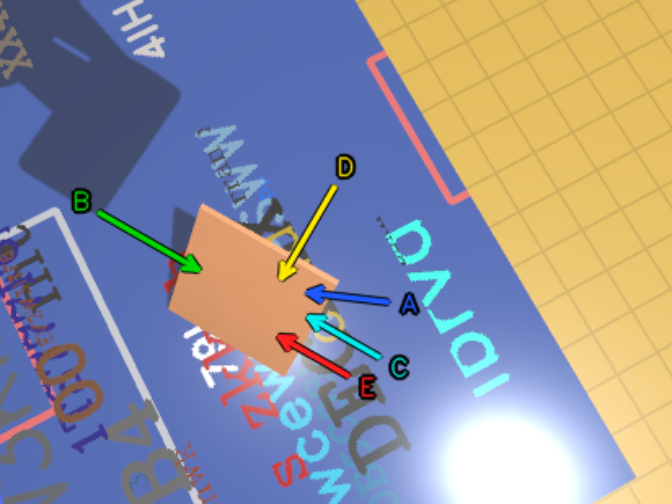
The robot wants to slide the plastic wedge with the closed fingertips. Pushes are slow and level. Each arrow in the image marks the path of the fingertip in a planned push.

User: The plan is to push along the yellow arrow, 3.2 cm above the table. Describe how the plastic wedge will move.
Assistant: It slides, and turns clockwise by about 15° (seen from above).
